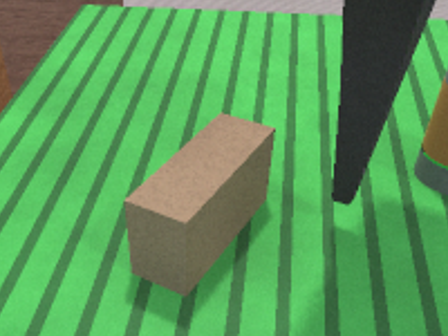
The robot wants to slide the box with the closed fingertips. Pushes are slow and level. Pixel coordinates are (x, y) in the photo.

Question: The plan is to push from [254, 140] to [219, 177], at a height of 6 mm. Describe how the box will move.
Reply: It slides along with almost no turn.
